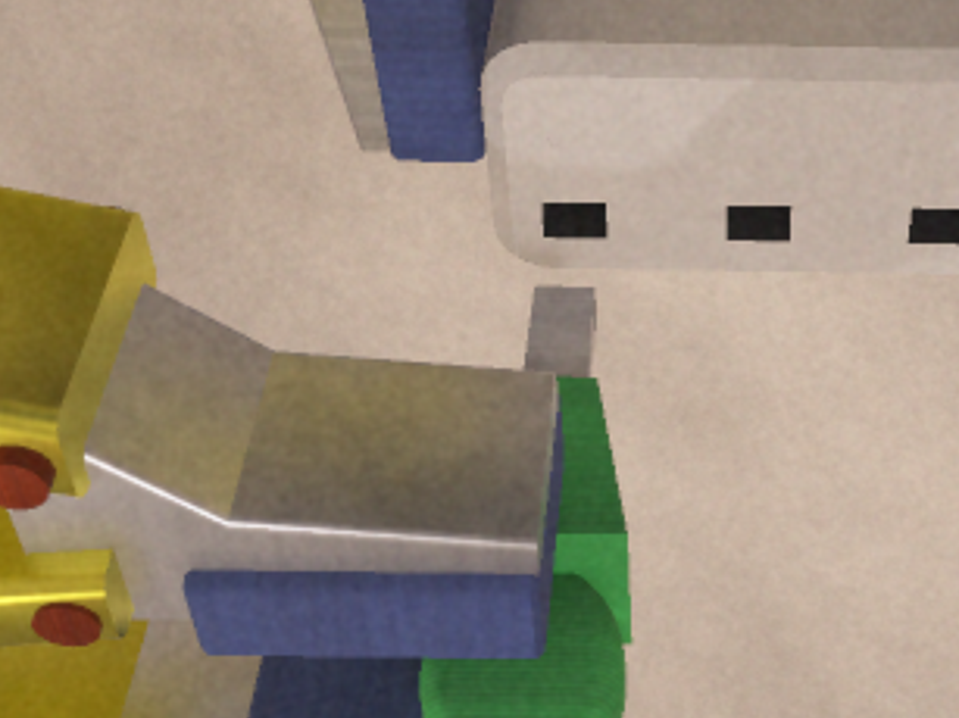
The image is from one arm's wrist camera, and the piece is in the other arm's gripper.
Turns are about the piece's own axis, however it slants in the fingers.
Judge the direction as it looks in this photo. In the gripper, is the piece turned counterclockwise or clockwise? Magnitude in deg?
0 deg
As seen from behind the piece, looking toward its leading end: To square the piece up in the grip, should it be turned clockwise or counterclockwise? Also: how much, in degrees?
0 deg
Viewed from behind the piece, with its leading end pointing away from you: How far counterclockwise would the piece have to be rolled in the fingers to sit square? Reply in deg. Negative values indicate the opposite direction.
0
